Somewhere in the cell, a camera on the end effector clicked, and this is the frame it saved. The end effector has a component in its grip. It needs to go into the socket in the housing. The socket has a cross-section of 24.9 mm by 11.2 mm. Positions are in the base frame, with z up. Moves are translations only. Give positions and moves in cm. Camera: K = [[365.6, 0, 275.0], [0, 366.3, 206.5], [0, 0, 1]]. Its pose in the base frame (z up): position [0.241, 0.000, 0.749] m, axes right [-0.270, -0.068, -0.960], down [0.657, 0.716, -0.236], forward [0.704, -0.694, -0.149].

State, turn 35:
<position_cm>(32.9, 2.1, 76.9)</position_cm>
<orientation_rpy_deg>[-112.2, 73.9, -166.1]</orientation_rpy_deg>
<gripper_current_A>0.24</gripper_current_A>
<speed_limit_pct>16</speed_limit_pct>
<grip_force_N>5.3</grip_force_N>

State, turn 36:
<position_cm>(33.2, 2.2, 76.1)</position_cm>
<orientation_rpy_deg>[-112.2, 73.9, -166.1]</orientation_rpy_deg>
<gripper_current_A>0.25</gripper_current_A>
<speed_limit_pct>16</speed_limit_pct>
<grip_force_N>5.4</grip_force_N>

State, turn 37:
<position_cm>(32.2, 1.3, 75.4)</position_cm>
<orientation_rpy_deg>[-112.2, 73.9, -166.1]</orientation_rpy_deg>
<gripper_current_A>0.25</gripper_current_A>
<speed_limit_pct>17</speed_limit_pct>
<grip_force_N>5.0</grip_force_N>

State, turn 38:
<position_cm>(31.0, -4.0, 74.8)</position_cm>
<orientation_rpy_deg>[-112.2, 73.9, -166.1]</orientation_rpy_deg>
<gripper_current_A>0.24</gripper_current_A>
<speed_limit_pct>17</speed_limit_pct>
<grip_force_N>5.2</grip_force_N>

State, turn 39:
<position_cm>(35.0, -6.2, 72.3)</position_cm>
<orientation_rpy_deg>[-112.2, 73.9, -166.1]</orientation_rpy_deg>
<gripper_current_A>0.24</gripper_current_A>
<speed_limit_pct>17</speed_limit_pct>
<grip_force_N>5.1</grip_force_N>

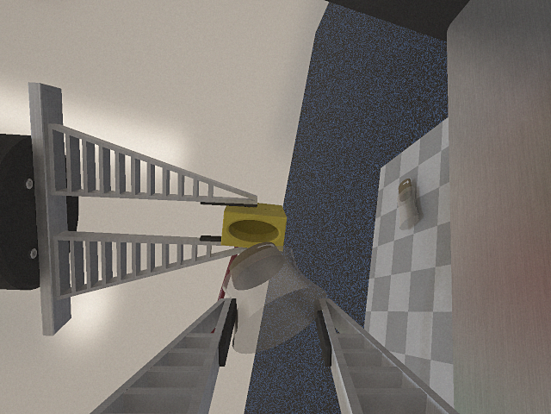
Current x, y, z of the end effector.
(35.0, -6.2, 72.3)
